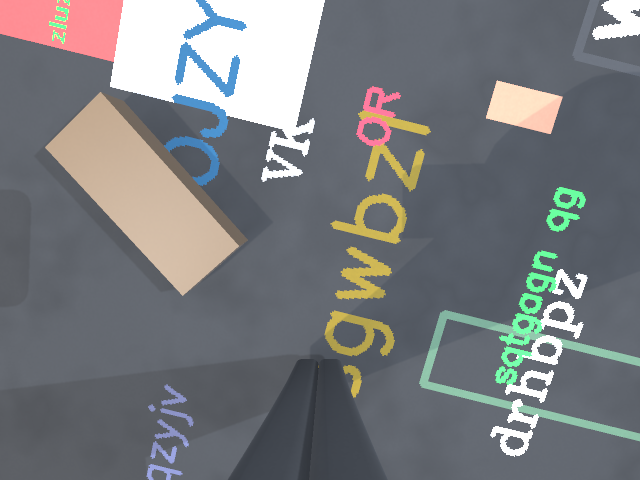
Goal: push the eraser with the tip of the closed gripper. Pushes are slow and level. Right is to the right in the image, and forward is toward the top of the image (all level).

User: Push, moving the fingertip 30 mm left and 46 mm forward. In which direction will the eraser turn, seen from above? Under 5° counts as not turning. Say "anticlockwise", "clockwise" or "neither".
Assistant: anticlockwise

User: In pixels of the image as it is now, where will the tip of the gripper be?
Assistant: (214, 220)

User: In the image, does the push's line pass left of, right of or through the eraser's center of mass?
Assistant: Right of it

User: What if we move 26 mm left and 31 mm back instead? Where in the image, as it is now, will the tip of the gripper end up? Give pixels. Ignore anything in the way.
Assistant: (235, 469)
